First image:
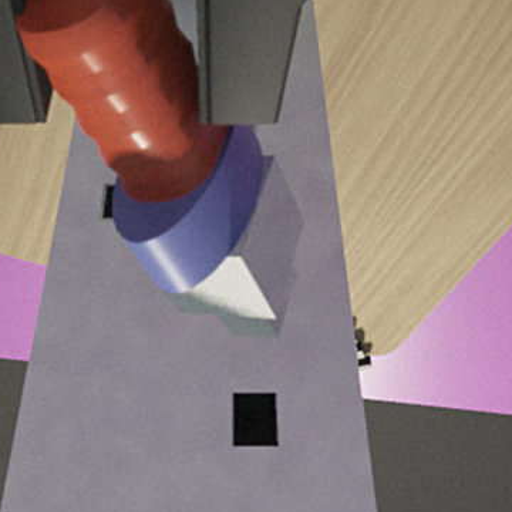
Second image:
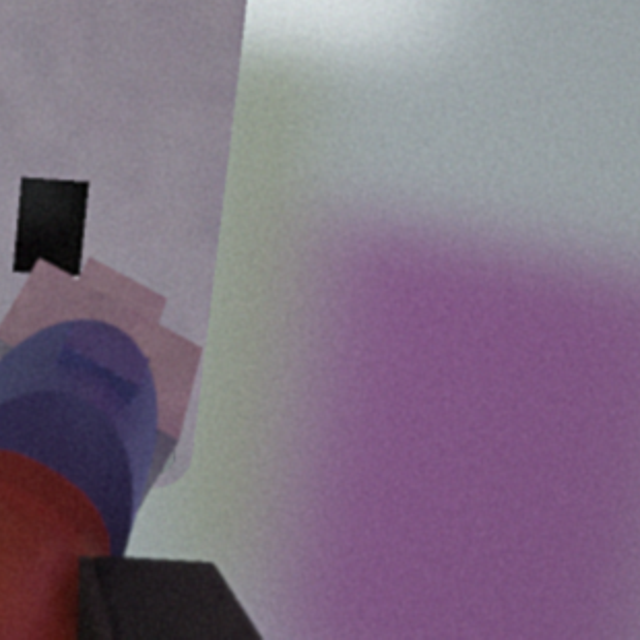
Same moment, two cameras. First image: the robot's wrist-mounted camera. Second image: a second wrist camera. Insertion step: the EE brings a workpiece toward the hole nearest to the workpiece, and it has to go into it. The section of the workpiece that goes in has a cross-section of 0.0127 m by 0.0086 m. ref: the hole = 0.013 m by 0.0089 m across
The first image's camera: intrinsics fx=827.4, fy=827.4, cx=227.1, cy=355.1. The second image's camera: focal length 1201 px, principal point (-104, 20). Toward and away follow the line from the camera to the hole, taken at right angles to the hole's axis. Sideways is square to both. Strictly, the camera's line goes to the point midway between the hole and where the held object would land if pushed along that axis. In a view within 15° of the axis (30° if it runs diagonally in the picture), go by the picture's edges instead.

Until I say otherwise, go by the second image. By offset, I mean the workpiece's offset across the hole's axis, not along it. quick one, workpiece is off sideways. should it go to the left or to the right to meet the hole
to the left

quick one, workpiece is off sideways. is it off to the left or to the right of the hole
to the right

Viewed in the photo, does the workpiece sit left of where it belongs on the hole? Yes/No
No

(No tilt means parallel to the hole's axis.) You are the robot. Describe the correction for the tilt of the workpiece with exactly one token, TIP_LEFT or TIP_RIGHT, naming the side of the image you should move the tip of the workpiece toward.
TIP_LEFT

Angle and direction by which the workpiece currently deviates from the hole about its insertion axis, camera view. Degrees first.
19° clockwise

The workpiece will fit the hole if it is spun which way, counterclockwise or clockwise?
counterclockwise

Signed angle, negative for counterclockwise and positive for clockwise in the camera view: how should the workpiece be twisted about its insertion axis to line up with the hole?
-19°

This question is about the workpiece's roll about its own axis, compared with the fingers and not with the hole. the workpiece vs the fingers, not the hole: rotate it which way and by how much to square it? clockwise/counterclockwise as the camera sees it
counterclockwise, 18°

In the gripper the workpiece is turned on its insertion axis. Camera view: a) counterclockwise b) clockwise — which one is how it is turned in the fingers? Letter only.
b
